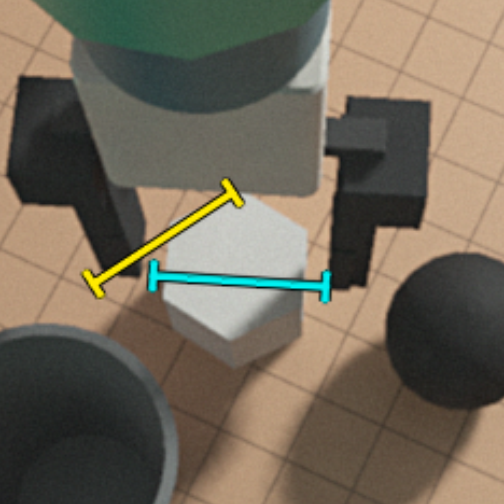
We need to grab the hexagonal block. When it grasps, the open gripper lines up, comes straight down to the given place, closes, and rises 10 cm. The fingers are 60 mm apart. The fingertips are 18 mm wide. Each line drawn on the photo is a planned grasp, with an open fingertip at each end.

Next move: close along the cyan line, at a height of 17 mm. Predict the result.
It's held firmly, and lifts cleanly.
